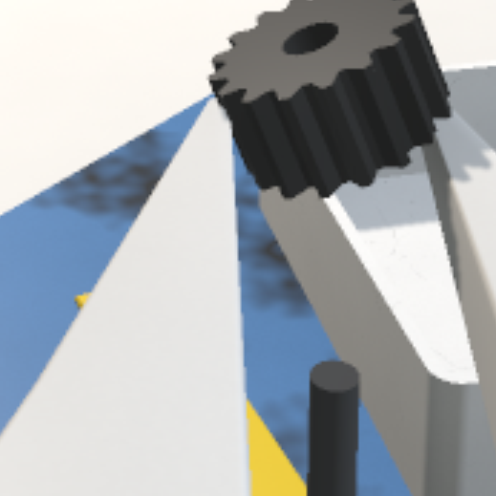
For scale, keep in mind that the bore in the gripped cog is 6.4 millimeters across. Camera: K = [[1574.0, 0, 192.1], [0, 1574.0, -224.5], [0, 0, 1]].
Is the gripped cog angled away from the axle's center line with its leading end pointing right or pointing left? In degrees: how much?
21° right

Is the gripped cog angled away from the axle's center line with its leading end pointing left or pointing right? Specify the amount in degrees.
21° right

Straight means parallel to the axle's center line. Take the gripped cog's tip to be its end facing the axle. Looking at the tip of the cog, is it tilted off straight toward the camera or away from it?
Away

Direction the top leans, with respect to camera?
Toward the camera.

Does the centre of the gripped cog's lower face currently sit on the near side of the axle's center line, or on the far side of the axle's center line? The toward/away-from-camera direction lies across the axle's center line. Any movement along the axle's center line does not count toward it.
Near side
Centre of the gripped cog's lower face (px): (348, 132)
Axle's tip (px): (334, 375)
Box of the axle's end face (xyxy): [309, 360, 359, 391]
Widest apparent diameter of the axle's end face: 50 px
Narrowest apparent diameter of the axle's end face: 31 px
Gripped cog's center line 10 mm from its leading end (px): (316, 53)
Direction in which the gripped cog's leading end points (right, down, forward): [0.37, 0.90, 0.25]
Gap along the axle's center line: 34 mm
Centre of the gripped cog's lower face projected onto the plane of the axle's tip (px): (341, 406)
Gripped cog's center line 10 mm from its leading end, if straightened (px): (351, 46)
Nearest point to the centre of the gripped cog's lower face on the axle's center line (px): (341, 108)
